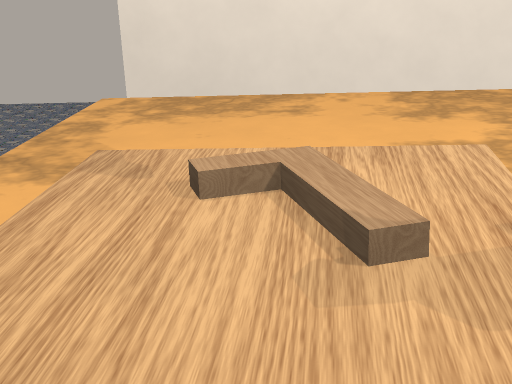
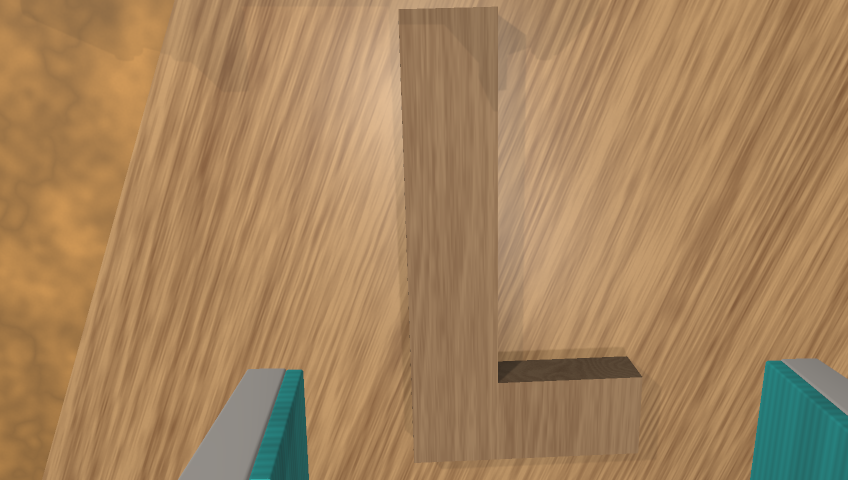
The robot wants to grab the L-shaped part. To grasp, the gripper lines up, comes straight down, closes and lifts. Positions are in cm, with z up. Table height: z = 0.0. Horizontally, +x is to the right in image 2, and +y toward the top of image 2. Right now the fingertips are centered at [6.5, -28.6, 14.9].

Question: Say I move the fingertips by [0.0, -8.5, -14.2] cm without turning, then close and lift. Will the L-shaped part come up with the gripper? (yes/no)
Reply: no
